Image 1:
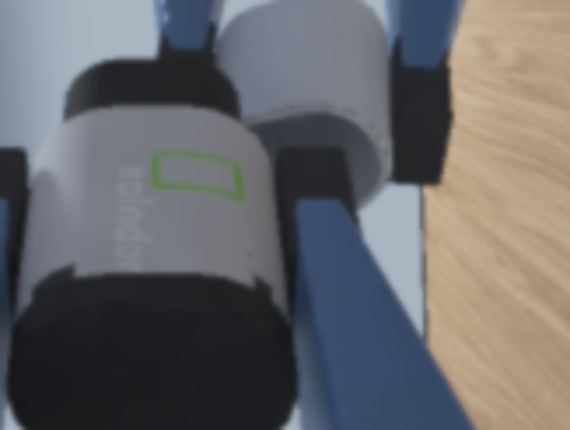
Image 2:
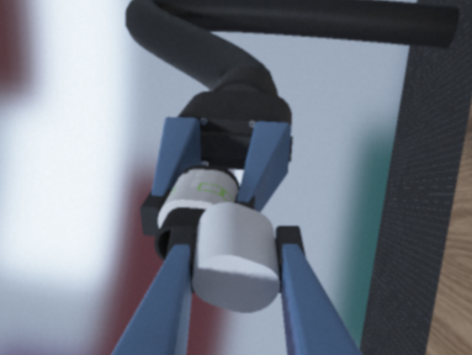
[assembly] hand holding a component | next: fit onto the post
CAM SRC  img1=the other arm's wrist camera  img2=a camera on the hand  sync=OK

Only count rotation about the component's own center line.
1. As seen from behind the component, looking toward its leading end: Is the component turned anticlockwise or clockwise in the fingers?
clockwise
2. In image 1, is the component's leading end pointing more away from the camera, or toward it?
toward
